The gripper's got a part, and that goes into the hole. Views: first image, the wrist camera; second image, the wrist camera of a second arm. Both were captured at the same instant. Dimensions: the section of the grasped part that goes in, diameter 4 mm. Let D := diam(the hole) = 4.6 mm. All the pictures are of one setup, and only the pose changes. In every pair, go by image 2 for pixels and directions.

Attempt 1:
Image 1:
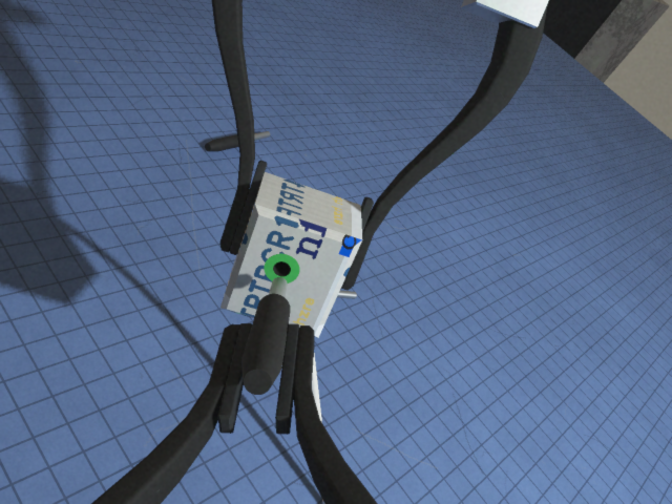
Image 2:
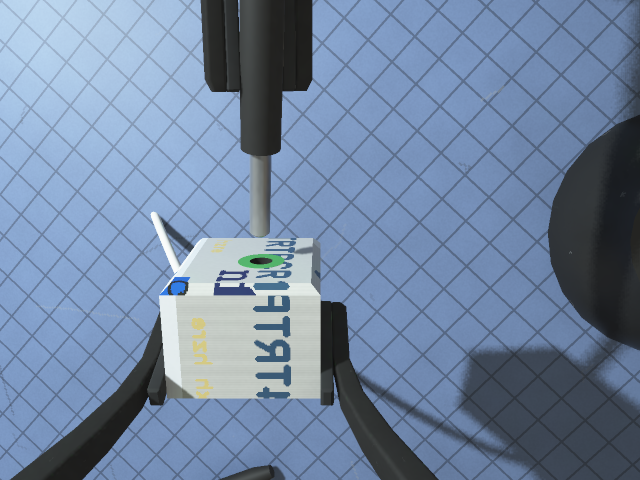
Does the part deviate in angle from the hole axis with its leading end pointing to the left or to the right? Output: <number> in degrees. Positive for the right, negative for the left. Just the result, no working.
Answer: -2
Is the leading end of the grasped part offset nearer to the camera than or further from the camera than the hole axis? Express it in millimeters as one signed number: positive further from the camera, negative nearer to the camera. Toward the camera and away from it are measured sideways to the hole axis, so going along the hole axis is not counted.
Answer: 1
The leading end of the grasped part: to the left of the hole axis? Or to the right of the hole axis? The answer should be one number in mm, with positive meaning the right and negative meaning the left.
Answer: 0
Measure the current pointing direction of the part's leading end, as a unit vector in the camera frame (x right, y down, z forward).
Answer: [-0.06, 0.86, 0.51]

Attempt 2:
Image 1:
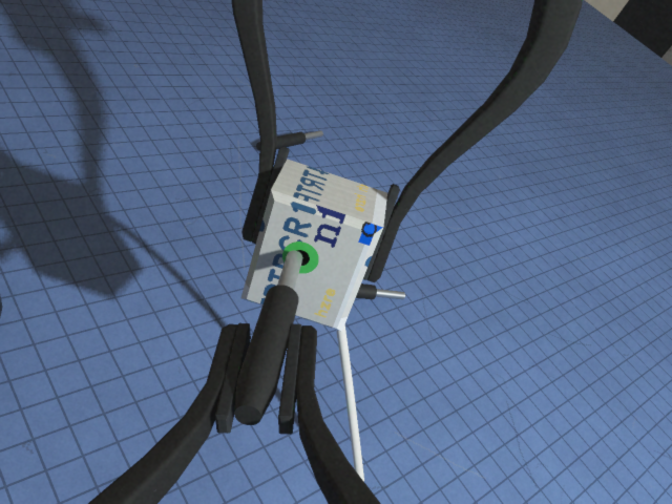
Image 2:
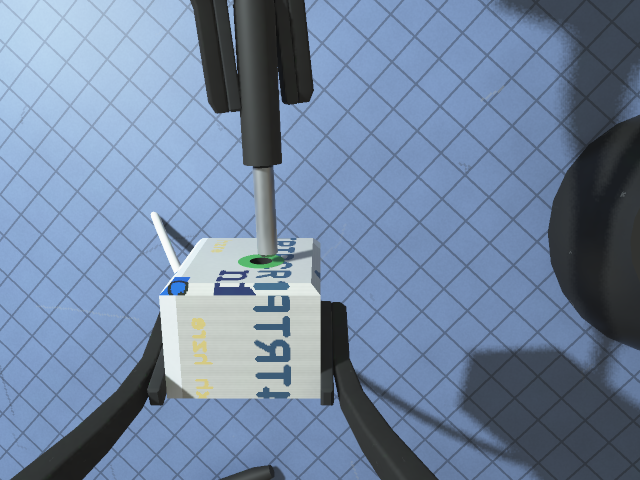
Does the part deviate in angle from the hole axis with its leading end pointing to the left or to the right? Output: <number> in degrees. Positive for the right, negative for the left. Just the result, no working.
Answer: 2
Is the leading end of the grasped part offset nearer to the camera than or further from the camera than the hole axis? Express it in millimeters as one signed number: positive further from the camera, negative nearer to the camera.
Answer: -1
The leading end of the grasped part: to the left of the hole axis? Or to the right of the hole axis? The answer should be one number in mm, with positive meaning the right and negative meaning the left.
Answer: 1
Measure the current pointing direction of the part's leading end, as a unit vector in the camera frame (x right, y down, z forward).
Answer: [0.03, 0.97, 0.26]

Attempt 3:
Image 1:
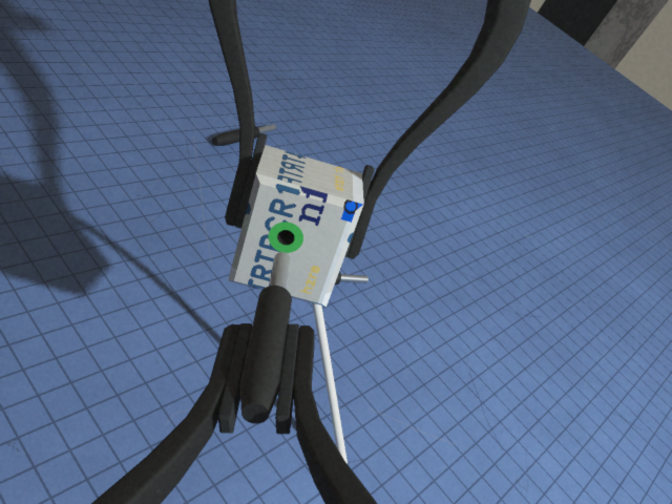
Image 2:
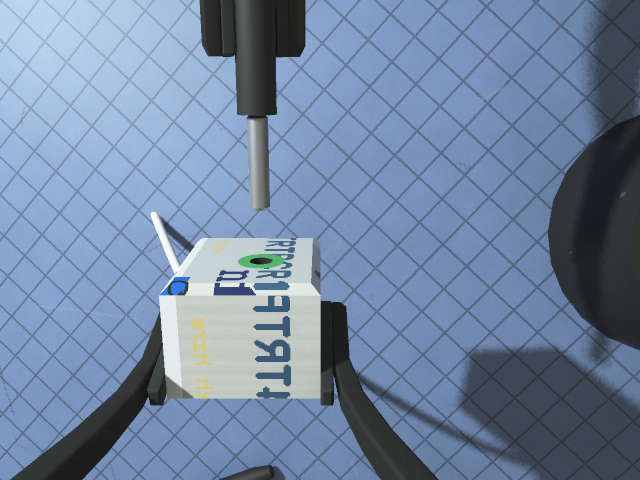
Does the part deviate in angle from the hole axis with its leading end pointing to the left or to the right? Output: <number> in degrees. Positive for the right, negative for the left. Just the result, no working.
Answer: 0
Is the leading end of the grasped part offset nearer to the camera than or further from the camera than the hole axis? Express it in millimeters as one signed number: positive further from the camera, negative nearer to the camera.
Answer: 0
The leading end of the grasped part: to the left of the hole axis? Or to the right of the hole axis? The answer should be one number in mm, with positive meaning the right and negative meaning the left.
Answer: 0
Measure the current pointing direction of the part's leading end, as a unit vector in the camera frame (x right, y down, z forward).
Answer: [0.00, 0.96, 0.27]

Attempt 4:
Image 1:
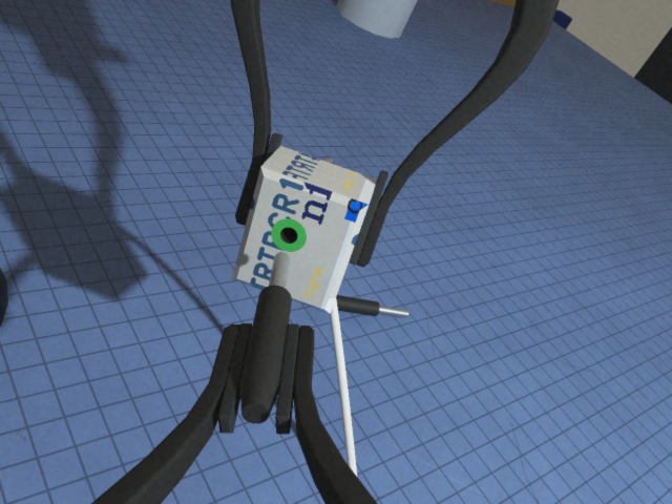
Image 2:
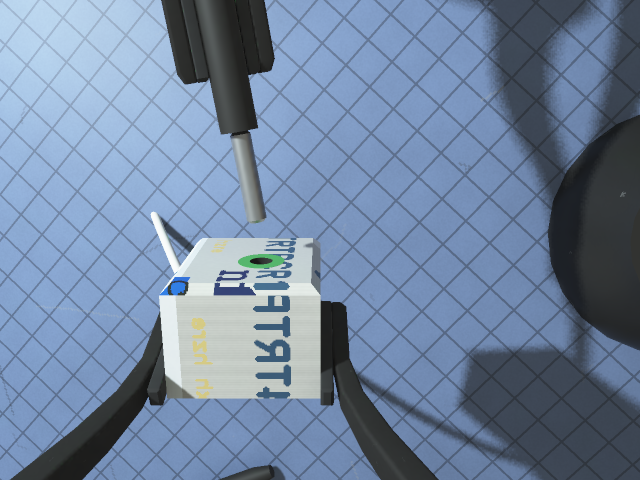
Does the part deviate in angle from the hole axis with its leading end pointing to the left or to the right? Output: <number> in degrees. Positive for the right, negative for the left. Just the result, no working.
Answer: 9
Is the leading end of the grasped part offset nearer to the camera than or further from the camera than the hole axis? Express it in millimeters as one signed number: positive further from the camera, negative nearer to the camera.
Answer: 3
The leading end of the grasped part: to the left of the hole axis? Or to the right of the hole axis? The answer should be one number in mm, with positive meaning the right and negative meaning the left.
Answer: -1
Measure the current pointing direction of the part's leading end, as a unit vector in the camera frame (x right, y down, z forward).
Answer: [0.17, 0.96, 0.22]

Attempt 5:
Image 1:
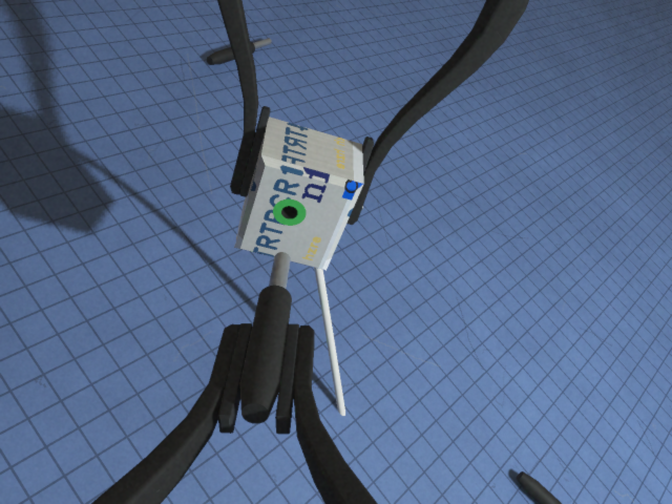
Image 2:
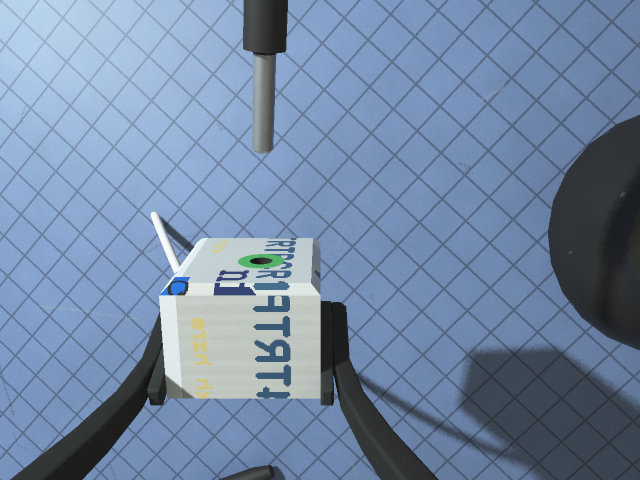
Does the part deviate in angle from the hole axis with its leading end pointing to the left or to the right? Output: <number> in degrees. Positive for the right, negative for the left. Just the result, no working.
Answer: -3
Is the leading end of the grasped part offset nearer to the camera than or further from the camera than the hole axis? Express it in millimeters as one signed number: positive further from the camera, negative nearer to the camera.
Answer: -3
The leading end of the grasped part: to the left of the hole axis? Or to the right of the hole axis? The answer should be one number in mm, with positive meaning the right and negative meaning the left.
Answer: 1
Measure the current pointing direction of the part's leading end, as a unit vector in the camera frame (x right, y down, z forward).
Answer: [-0.07, 0.89, 0.44]
